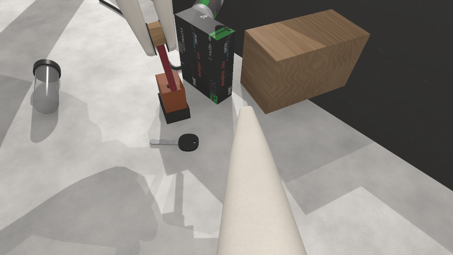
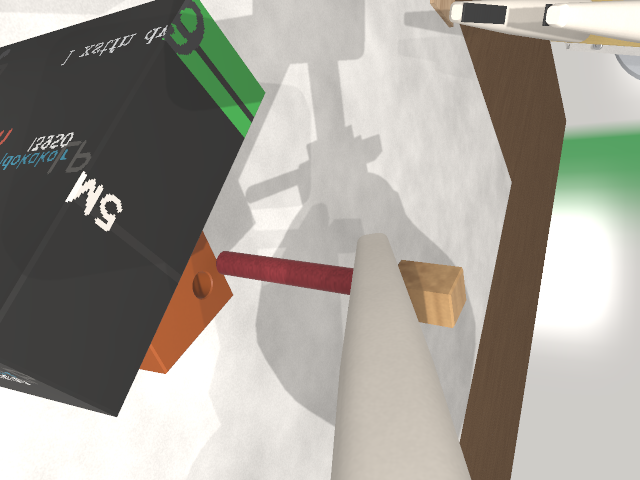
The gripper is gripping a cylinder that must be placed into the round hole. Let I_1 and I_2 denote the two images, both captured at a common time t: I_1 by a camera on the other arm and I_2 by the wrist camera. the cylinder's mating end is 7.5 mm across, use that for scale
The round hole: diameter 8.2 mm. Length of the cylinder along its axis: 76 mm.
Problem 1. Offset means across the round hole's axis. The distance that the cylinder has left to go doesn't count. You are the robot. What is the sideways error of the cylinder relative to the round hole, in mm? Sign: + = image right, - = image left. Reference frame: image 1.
+3 mm
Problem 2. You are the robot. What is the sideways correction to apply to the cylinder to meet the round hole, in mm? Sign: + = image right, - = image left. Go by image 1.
-3 mm
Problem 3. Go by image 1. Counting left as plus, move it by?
3 mm
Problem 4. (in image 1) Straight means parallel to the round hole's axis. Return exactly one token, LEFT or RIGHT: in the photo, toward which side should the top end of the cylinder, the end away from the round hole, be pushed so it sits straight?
RIGHT
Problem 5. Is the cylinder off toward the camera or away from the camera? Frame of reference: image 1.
toward the camera
